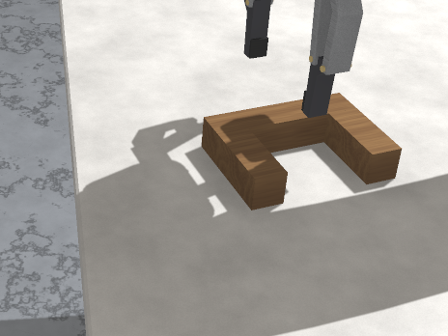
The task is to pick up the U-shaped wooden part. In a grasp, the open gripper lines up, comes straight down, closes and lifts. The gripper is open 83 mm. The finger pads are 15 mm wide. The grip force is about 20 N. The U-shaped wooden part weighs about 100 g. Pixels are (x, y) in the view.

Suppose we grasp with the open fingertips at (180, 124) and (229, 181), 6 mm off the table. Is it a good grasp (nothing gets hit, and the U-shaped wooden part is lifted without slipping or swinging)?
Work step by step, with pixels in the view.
Way in: a finger hits the U-shaped wooden part at (236, 157).
Answer: No.
